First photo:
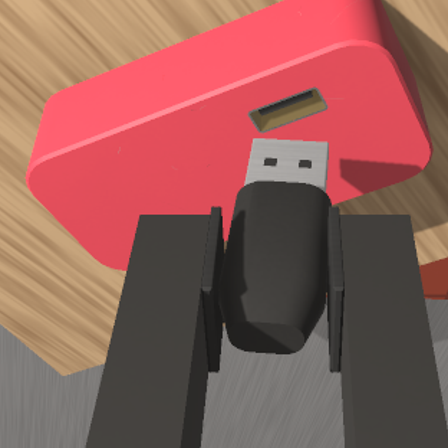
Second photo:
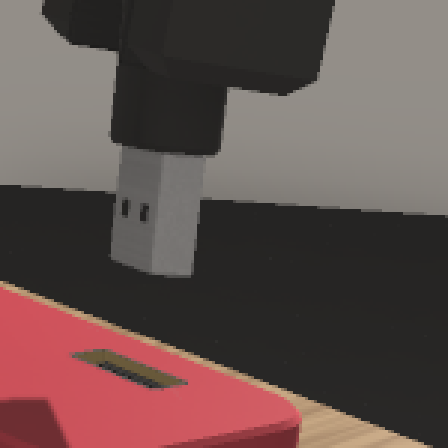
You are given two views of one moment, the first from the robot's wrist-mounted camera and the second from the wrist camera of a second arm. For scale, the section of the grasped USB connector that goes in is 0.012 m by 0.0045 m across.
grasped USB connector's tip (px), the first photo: [291, 150]
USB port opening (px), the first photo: [287, 110]
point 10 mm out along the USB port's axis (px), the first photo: [290, 151]
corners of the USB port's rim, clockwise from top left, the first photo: [249, 113], [315, 88], [326, 108], [261, 131]
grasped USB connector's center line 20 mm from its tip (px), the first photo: [278, 242]
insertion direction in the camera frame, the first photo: [-0.05, -0.65, 0.76]
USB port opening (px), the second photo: [128, 369]
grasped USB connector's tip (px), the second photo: [149, 268]
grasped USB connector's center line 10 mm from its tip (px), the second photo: [161, 169]
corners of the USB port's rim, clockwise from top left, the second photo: [70, 355], [104, 350], [187, 383], [153, 389]
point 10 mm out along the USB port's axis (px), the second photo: [139, 275]
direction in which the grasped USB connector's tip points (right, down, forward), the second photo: [-0.09, 0.98, 0.19]
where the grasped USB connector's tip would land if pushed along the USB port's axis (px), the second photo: [137, 369]
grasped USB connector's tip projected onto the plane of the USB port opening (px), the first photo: [288, 106]

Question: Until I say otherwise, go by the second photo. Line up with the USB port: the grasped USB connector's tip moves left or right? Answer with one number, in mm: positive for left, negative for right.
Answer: +0.9

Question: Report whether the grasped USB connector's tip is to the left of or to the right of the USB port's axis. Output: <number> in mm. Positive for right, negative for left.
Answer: +0.9

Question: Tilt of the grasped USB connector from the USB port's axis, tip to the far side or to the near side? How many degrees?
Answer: 8 deg to the near side

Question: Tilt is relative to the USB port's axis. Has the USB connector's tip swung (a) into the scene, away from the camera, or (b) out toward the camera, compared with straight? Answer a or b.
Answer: b

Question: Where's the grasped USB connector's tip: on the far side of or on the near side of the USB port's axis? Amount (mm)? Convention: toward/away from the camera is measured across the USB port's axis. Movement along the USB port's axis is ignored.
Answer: 0.3 mm to the far side

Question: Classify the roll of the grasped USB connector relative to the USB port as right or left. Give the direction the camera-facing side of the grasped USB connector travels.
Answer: left

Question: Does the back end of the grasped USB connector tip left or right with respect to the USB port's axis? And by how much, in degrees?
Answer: 0 deg

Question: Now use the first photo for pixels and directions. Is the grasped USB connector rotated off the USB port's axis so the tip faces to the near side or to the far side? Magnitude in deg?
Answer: 3 deg to the far side

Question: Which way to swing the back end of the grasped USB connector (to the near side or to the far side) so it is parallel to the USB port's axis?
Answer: far side
